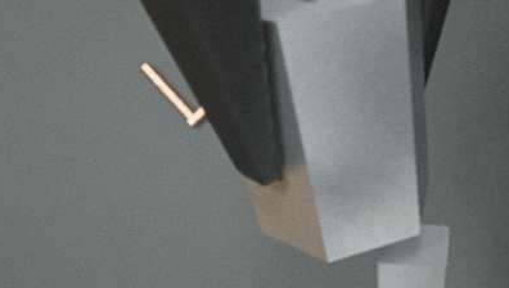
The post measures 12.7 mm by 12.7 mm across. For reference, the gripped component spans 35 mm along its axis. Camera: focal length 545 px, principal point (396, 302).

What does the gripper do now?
Tilt the gripped component's back end 5 degrees to the right, pivoting on its leading end. Twist it 32 degrees anticlockwise, as seen from its back end. Move the gripped component 11.8 mm to the right and 0.8 mm toward the viewer. Then push it straight on.
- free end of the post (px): (414, 243)
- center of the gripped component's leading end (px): (348, 207)
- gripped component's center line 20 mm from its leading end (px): (330, 97)
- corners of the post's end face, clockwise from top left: (384, 222), (449, 226), (446, 267), (376, 262)
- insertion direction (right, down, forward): [0.00, 0.73, 0.69]
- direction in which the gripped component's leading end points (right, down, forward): [0.08, 0.73, 0.68]
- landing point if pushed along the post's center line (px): (351, 242)
